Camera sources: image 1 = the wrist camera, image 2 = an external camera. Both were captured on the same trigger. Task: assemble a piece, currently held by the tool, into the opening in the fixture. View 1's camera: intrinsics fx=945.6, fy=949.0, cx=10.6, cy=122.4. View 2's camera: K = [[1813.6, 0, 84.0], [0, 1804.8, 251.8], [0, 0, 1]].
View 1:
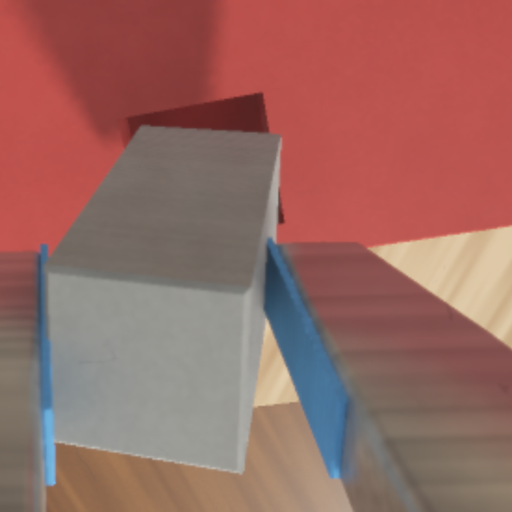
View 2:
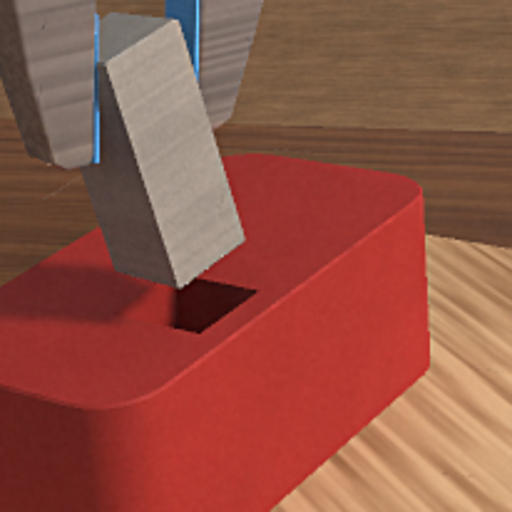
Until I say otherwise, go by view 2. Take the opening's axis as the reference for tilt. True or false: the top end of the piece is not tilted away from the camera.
True

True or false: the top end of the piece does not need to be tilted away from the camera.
False

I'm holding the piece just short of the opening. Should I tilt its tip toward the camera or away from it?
Toward the camera.

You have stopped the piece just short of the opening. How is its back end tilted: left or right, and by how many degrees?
Left, 11°

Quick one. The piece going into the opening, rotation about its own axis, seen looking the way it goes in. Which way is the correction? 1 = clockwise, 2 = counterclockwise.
2

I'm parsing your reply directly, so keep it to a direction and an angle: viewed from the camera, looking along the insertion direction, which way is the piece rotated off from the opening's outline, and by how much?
clockwise 11°

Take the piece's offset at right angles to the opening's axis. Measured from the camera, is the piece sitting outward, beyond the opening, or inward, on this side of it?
Outward

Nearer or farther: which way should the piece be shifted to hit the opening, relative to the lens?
Nearer
